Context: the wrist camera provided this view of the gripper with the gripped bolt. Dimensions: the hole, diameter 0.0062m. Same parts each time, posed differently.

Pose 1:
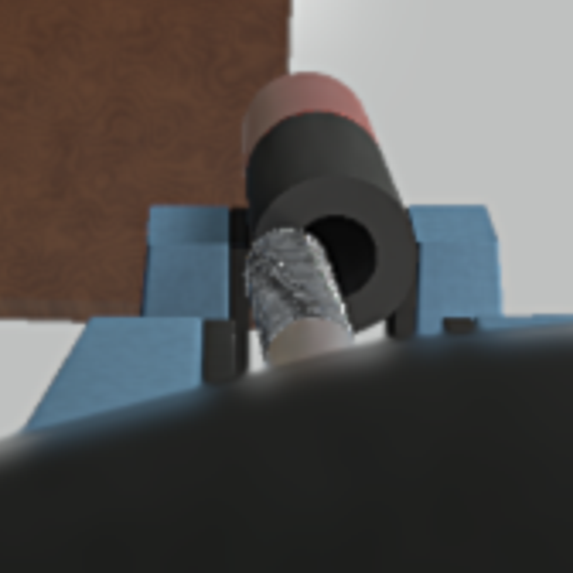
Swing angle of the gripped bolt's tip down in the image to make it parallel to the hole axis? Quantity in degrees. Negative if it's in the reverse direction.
2
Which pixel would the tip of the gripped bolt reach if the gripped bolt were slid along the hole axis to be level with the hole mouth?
(284, 263)
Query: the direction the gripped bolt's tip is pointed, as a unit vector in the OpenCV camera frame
[-0.04, -0.32, 0.95]
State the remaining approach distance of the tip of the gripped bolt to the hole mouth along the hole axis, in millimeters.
Hard to tell when looking along the axis: roughly 0 to 10 mm. A side view would help.

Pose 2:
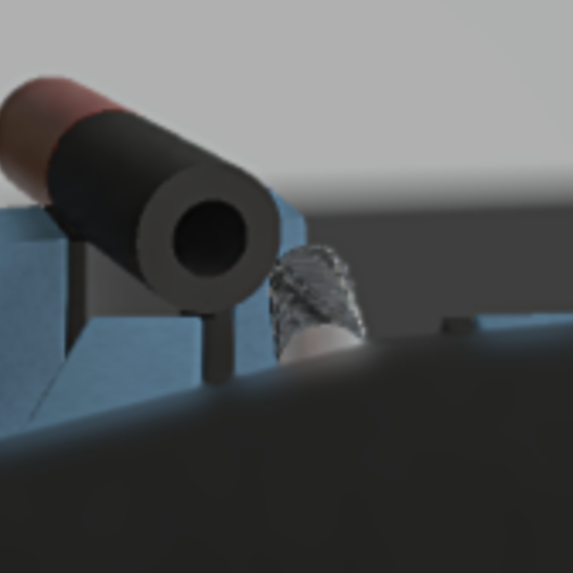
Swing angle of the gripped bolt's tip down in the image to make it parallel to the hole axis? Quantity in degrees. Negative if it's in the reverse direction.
0
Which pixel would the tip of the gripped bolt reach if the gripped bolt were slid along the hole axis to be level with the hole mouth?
(237, 239)
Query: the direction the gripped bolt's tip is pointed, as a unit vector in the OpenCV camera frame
[0.01, -0.28, 0.96]
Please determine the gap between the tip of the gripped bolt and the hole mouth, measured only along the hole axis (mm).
14.9 mm
